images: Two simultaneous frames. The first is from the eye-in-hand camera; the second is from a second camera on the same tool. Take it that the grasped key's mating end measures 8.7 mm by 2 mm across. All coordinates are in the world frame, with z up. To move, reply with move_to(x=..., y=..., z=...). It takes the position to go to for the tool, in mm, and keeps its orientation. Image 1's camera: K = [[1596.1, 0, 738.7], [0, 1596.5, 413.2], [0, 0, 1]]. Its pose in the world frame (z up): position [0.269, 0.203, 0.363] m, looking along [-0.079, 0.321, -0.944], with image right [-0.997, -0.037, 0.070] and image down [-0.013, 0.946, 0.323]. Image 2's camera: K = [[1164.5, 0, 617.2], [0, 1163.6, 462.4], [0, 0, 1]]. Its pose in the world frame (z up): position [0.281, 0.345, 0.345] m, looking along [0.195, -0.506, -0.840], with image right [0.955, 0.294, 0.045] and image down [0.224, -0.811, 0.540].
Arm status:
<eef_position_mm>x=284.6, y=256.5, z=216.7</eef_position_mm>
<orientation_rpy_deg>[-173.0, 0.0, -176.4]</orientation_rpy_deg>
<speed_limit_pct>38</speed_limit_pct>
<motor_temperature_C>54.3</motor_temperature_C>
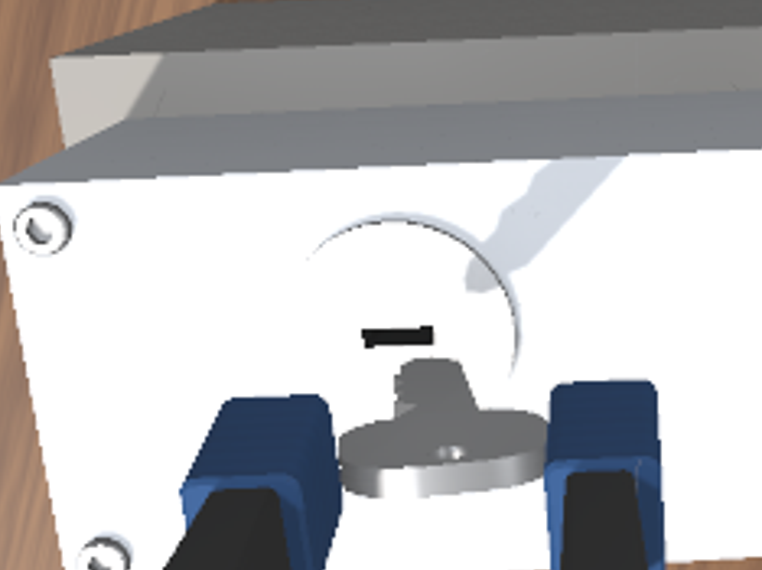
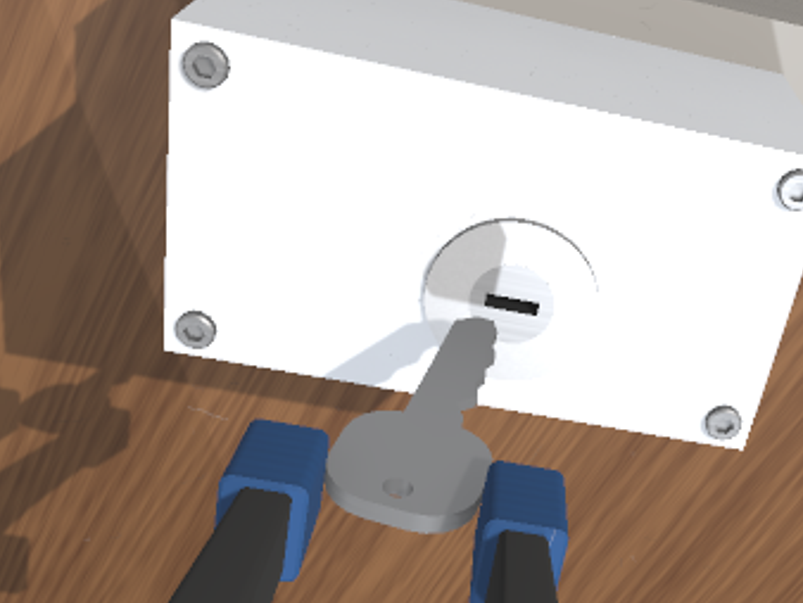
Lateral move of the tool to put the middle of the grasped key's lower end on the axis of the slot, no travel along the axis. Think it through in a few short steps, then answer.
Now at x=284.6, y=256.5, z=216.7
Move by x=4.3, y=-0.5, z=0.0
x: 284.6 + 4.3 = 288.9
y: 256.5 - 0.5 = 256.0
z: 216.7 + 0.0 = 216.7
=> move_to(x=288.9, y=256.0, z=216.7)
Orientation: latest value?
[-173.0, 0.0, -176.4]
